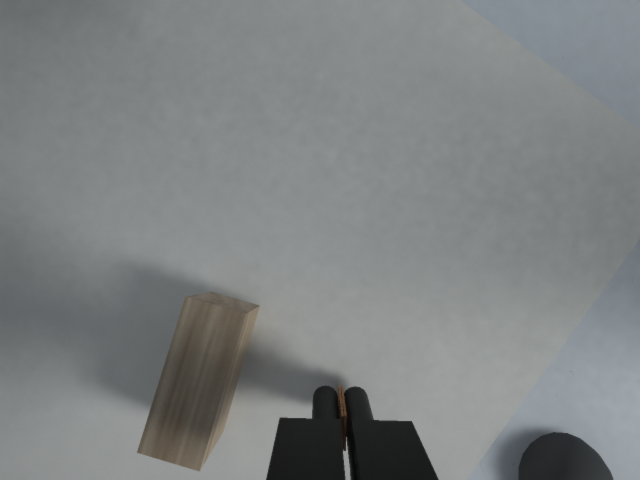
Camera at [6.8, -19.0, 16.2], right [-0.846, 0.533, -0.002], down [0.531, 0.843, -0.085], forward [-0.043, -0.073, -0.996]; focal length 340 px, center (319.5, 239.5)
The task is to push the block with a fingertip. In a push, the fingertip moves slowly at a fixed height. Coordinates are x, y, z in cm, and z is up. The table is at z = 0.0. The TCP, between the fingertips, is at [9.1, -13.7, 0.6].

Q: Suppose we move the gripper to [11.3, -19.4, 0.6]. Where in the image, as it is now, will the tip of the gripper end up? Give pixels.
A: [230, 316]

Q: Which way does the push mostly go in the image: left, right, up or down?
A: left

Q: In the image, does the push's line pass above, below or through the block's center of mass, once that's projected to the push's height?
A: Above it

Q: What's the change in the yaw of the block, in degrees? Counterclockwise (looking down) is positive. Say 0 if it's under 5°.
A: 36

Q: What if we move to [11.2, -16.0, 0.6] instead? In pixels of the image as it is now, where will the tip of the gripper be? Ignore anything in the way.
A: [273, 380]
